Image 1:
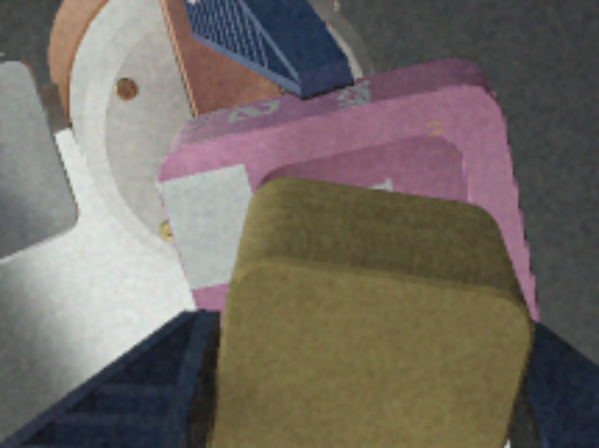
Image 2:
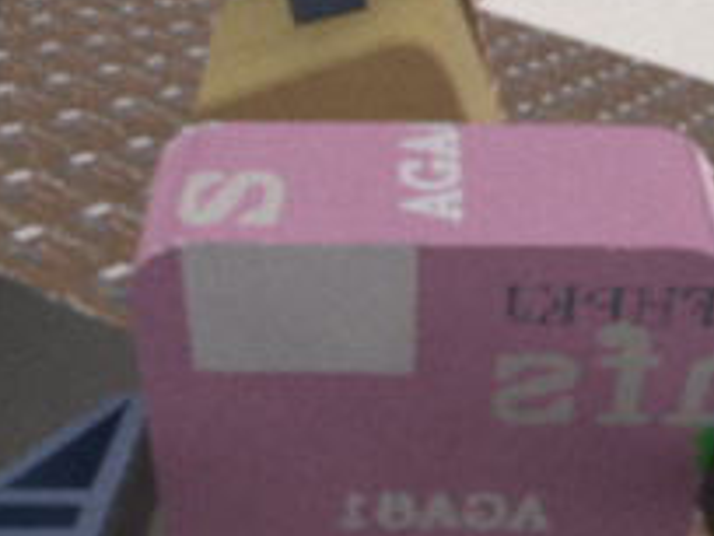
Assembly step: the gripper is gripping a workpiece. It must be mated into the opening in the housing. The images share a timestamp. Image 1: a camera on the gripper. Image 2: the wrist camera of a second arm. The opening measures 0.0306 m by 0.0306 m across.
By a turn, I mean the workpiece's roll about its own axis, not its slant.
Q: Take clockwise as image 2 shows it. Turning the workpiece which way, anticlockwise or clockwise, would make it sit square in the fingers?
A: Clockwise

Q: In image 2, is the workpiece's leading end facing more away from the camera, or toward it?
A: Toward

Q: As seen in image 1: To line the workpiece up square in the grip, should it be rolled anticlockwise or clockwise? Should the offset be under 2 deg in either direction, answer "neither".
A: Anticlockwise

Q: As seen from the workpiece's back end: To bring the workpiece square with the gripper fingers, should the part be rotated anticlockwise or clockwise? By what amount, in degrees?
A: Anticlockwise, 7 deg
